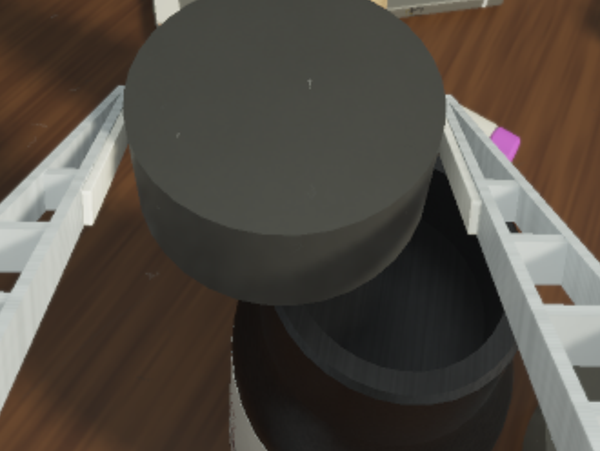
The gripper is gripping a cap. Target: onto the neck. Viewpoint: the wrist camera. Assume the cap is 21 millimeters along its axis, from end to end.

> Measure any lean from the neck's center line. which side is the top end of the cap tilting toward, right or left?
left
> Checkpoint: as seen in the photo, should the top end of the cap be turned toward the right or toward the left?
right
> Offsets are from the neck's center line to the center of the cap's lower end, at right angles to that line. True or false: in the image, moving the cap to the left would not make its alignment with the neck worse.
False
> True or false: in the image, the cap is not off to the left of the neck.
False
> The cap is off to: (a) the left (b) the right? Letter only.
a
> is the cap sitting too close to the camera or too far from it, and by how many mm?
too far from the camera, 8.3 mm
